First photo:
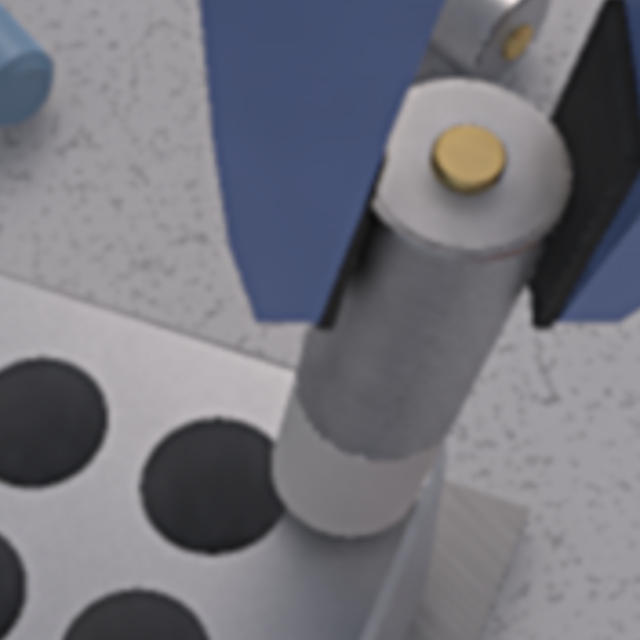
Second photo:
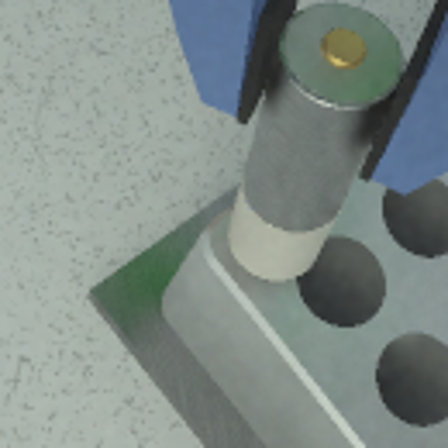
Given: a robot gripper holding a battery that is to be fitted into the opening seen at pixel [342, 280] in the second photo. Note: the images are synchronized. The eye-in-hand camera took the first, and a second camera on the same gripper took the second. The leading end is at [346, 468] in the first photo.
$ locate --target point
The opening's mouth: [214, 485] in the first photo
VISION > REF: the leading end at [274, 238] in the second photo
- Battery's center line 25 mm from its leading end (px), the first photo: [395, 344]
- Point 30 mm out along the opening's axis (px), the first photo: [189, 339]
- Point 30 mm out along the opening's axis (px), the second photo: [421, 211]
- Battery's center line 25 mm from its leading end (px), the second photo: [303, 160]
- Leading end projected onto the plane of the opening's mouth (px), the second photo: [270, 242]
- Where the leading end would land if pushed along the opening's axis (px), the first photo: [346, 476]
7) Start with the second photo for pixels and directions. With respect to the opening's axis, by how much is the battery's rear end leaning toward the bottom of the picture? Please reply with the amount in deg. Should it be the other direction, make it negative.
-4
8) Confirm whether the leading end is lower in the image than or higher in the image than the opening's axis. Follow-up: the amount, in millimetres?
6 mm higher
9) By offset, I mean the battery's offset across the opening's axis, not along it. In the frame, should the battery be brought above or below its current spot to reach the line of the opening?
Below
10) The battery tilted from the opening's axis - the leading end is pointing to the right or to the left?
Right
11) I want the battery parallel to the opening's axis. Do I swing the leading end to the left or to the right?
Left
